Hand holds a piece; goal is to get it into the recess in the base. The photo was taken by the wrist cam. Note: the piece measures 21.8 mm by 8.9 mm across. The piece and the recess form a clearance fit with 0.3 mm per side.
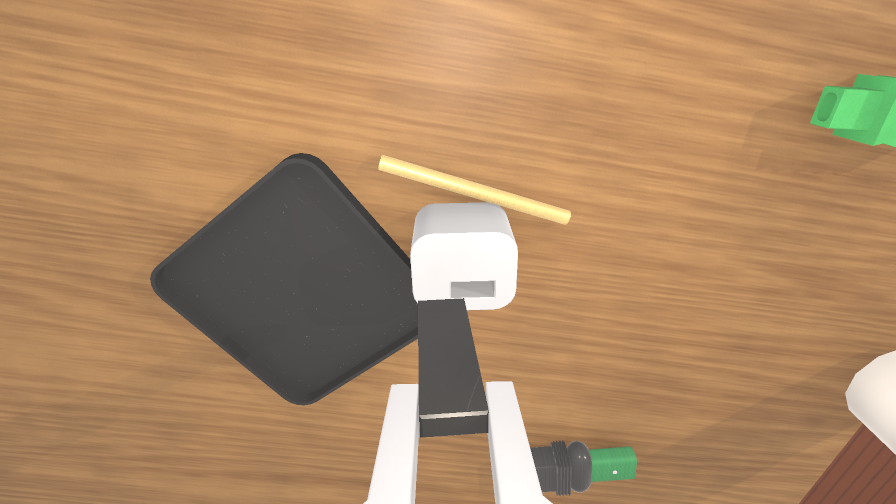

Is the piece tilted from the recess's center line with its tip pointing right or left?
left
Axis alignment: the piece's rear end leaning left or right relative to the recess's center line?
right
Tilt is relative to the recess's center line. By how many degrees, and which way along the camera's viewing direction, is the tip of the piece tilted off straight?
5° away from the camera
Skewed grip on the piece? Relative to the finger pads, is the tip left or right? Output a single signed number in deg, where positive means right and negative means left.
-3
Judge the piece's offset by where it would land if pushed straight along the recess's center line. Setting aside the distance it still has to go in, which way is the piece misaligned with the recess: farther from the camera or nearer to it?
Nearer
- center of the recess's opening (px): (472, 290)
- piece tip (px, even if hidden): (441, 306)
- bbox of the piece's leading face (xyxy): [419, 299, 462, 314]
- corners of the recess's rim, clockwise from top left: (450, 283), (494, 281), (494, 297), (451, 298)
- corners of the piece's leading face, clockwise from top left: (419, 301), (462, 299), (462, 312), (420, 314)
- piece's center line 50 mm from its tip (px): (448, 370)
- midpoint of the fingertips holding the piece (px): (452, 396)
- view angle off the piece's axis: 28 deg
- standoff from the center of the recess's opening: 20 mm
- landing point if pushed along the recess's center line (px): (441, 285)
